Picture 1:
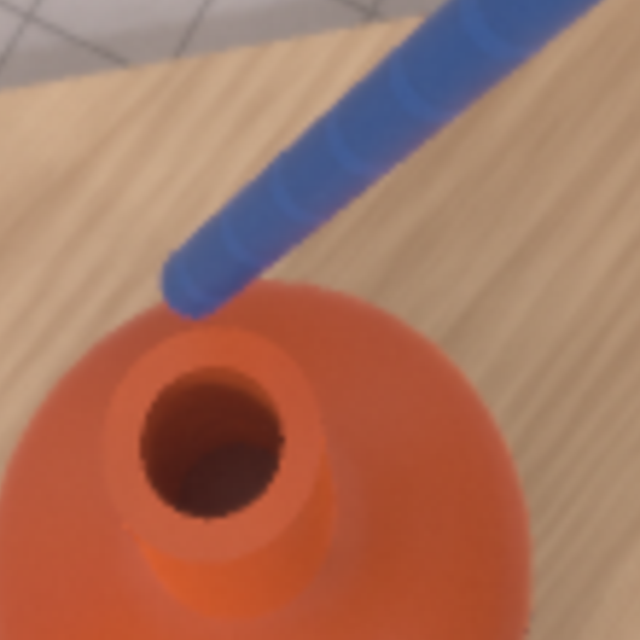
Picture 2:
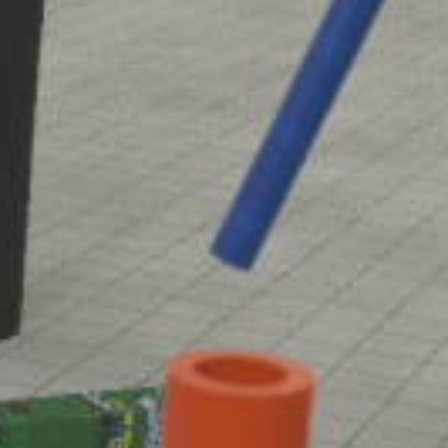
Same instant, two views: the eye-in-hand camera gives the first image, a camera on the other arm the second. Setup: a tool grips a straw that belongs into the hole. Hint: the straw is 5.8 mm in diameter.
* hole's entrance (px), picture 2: x=240, y=371
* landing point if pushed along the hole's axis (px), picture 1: x=206, y=317
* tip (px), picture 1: x=194, y=281
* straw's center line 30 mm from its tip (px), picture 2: x=337, y=41
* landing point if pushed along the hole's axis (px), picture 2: x=222, y=346
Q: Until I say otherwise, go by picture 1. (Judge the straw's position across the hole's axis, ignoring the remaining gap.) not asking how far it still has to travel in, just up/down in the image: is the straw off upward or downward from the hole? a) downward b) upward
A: b
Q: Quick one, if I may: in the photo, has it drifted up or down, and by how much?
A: Up, 9.8 mm
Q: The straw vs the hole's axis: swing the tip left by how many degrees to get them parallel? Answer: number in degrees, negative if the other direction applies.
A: -21
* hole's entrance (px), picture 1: x=211, y=441
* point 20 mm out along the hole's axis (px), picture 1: x=190, y=384
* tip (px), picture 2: x=229, y=260
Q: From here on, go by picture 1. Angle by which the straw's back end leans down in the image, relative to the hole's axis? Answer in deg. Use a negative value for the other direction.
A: 0
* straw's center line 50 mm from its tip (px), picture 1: x=421, y=85
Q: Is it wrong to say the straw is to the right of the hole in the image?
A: Yes
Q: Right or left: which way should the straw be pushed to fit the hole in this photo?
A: It should be pushed to the right.
